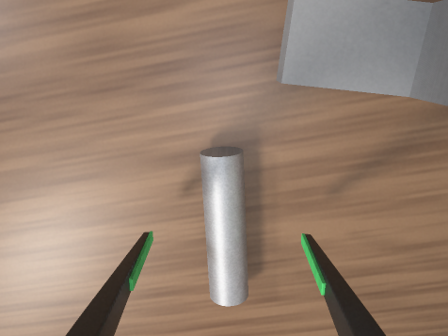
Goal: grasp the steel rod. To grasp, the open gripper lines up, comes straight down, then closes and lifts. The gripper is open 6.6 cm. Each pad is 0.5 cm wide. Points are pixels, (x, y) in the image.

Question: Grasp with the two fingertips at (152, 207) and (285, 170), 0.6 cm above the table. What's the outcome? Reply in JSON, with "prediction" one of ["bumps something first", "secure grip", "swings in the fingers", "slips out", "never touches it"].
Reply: {"prediction": "secure grip"}
